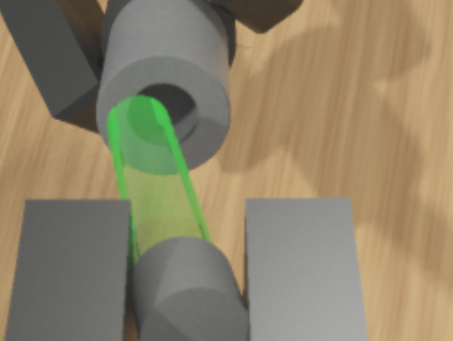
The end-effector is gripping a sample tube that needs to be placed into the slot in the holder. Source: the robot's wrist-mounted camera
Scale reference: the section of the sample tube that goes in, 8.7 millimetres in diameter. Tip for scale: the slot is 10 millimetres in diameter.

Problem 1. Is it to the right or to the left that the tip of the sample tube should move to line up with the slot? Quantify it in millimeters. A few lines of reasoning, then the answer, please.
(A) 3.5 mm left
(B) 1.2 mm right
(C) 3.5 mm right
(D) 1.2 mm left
Leading end at x=137, y=123, slot at x=163, y=116
Gap along the axis ≈ 8.5 mm
Pushed straight in, it lands at x=140, y=98
Its miss has a component of 24.4 px to the left
Scale that way ≈ 7.0 px/mm
Offset = 24.4 / 7.0 = 3.5 mm
=> C

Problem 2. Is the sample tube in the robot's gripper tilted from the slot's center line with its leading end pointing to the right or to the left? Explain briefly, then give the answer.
Leading end at x=137, y=123
50 mm back along its center line: x=182, y=288
If it were straight, that would be at x=114, y=335
The difference has a component of 64.1 px to the right
At about 10.1 px/mm, that's 64.1 / 10.1 = 6.3 mm
Its back end leans asin(6.3 / 50) = 7° that way, so its leading end points to the left
=> Left

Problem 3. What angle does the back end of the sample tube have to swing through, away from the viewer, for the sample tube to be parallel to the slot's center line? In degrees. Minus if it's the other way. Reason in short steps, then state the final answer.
Leading end at x=137, y=123
50 mm back along its center line: x=182, y=288
If it were straight, that would be at x=114, y=335
The difference has a component of 48.5 px toward the viewer
At about 8.46 px/mm, that's 48.5 / 8.46 = 5.7 mm
Its back end leans asin(5.7 / 50) = 7° that way, so its leading end points away from the viewer
=> 7

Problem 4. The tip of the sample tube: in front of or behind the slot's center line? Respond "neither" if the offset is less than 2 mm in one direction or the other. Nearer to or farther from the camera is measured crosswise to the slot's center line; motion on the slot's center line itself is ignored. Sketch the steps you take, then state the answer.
Leading end at x=137, y=123, slot at x=163, y=116
Gap along the axis ≈ 8.5 mm
Pushed straight in, it lands at x=140, y=98
Its miss has a component of 15.9 px toward the viewer
Scale that way ≈ 6.38 px/mm
Offset = 15.9 / 6.38 = 2.5 mm
=> In front

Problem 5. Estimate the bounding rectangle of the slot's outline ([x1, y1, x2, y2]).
[129, 84, 198, 147]

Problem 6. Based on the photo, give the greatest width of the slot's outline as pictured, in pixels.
69 px

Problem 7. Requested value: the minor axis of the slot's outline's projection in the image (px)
63 px

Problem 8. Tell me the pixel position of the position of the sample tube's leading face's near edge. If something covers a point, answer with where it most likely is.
x=139, y=96

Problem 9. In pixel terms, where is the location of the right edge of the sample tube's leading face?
x=166, y=125

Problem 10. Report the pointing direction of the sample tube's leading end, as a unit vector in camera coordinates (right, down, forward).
[-0.14, -0.35, 0.93]
